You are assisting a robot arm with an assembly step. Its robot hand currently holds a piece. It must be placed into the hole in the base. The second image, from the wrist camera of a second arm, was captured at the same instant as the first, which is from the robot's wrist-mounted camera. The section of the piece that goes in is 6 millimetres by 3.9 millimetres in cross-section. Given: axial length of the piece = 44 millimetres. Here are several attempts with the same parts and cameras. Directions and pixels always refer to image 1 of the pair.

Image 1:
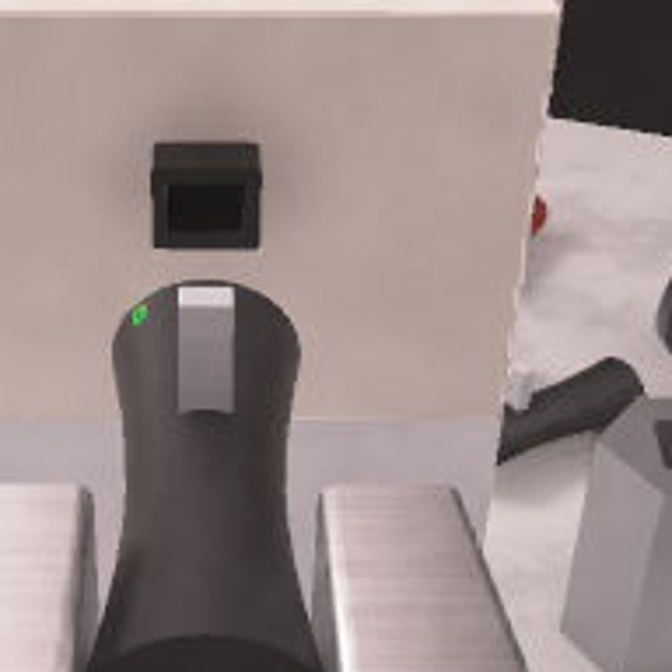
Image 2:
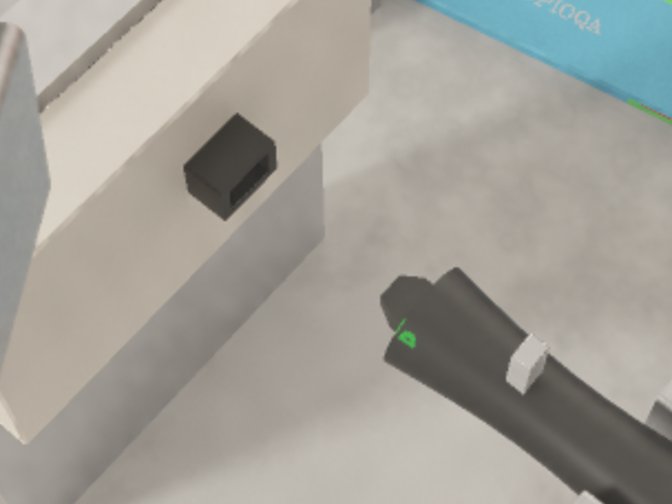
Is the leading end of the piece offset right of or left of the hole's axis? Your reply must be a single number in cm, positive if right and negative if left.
0.0

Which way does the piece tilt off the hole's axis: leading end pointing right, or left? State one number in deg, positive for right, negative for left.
0

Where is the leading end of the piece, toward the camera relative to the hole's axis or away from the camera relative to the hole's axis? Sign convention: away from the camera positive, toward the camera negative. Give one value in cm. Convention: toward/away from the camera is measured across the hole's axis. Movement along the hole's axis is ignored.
0.0

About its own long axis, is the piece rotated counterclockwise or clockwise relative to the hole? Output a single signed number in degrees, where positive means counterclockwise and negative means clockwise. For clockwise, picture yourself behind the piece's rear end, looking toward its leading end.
0

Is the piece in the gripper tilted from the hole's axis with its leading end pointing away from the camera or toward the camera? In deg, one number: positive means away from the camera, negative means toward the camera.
0

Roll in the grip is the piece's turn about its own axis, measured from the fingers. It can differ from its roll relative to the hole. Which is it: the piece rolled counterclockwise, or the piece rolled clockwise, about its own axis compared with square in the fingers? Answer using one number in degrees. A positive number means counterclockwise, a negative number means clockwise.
0

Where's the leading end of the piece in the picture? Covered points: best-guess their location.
[206, 325]

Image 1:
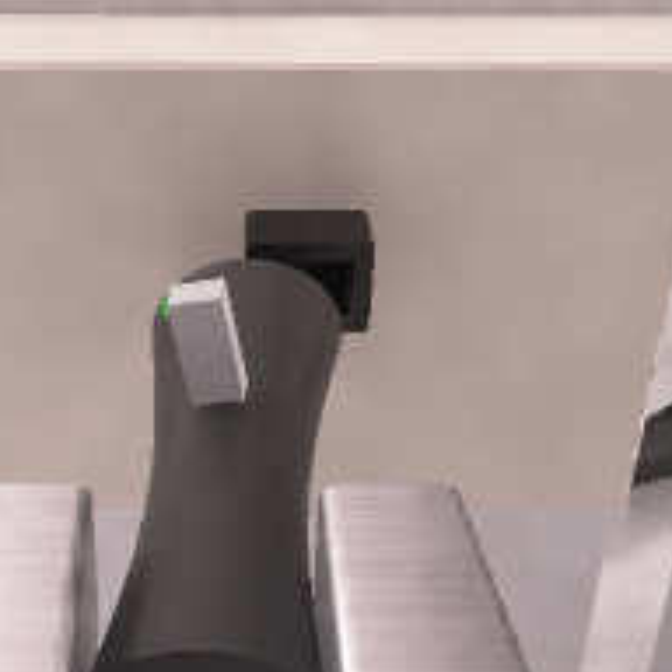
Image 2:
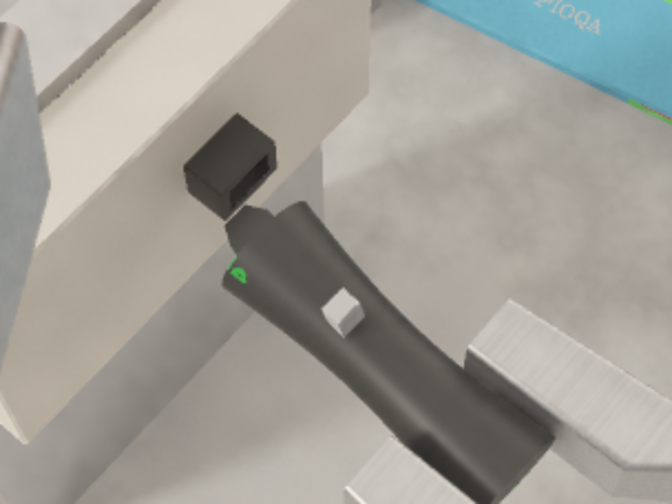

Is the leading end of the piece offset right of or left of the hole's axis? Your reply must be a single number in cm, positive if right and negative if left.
-0.4

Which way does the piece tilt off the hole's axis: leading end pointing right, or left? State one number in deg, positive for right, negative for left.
+5

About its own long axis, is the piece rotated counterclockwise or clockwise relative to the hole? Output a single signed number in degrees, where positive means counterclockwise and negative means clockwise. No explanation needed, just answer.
+12

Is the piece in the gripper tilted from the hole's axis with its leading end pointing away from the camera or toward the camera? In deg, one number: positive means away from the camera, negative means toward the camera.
-3

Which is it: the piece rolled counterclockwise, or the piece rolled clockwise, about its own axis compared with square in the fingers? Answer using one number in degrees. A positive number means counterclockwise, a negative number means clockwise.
+12

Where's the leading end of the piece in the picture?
[250, 301]

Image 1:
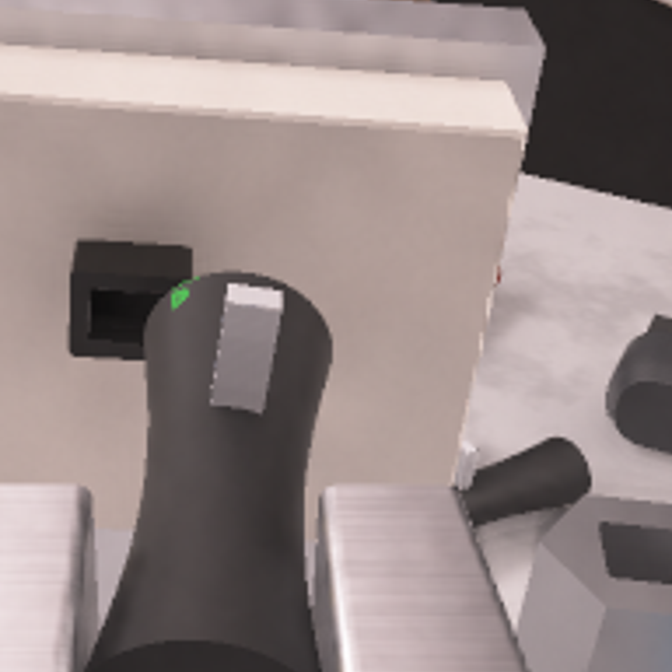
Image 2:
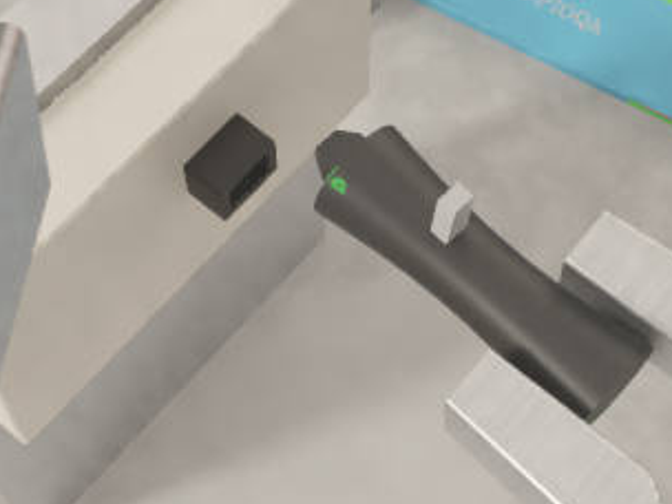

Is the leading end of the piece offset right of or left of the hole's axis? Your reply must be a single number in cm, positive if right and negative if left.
+0.9

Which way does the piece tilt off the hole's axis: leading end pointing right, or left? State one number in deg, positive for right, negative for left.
+4

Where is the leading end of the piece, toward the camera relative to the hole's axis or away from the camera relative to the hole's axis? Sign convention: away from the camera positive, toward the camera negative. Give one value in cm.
-0.3

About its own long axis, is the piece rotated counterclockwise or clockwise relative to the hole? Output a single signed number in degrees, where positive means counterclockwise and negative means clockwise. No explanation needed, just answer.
-3

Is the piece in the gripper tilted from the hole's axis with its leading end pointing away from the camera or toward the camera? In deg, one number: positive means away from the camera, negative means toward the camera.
-2

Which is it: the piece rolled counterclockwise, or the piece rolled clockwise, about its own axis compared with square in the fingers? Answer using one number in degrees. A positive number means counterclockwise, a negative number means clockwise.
-7

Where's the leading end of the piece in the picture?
[240, 316]

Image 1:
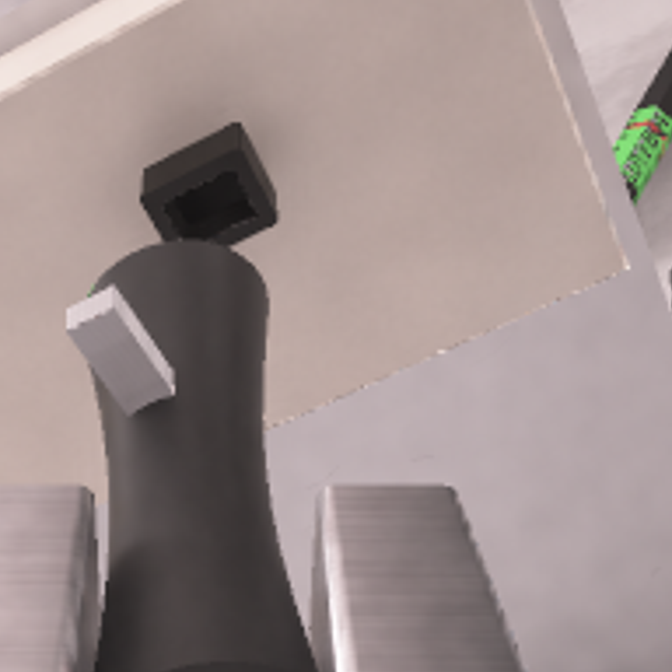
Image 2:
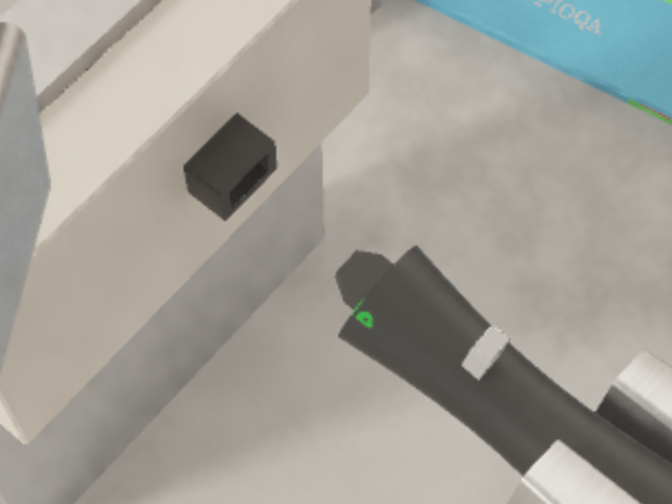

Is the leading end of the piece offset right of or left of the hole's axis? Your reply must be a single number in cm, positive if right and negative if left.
-0.3

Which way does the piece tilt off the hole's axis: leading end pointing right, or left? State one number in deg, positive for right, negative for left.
-4

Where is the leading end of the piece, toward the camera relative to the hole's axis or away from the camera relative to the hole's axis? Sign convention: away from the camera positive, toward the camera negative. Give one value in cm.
-0.2

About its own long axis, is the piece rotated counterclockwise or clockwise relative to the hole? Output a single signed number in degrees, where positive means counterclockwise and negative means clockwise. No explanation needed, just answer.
+1

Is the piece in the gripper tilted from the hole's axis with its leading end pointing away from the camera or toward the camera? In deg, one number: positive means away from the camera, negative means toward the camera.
-7

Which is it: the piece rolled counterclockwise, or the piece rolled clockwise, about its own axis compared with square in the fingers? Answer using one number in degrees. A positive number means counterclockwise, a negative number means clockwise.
+28

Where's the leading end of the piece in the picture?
[172, 280]

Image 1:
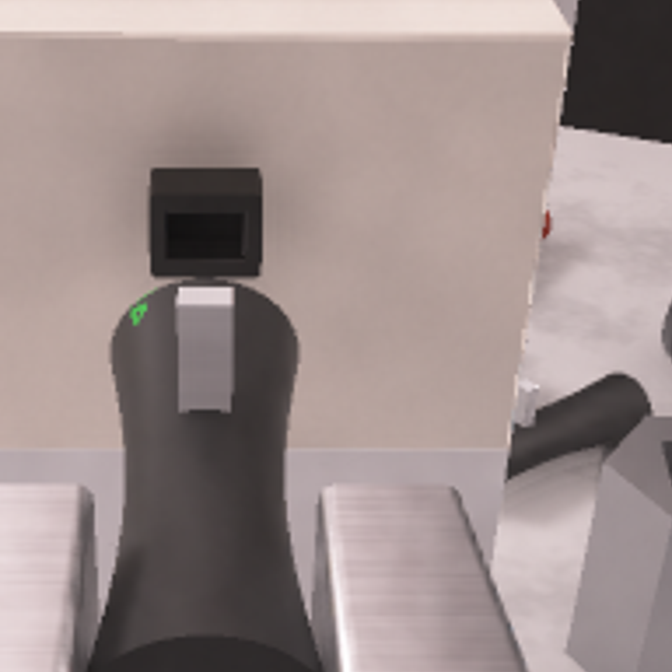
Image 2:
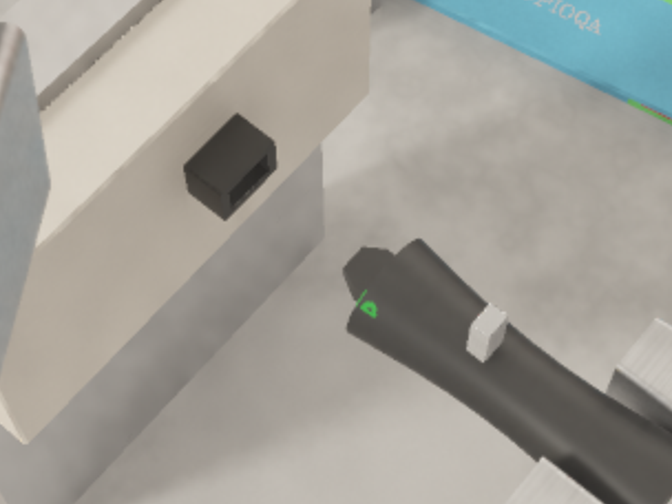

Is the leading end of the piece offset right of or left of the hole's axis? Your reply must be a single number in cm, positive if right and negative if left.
0.0

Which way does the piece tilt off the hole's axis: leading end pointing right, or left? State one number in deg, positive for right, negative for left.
0

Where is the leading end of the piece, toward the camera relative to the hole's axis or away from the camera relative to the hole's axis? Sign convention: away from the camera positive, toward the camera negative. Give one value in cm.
0.0

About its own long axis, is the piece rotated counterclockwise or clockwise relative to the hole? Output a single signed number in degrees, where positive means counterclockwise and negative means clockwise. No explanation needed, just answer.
0

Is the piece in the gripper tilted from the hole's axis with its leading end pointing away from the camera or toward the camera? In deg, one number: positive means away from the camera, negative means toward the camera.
0

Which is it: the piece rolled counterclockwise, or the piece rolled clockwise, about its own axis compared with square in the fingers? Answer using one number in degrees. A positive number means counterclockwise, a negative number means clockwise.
0

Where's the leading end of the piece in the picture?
[204, 324]
